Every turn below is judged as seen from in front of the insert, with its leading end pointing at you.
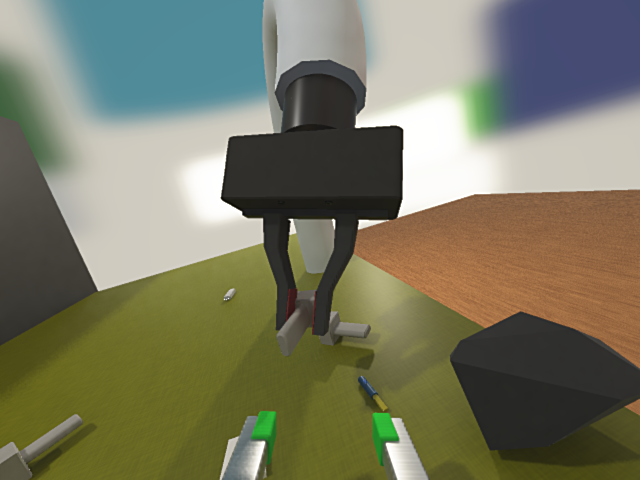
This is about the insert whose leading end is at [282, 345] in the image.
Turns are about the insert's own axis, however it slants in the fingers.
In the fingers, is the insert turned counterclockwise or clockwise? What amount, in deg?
13° counterclockwise
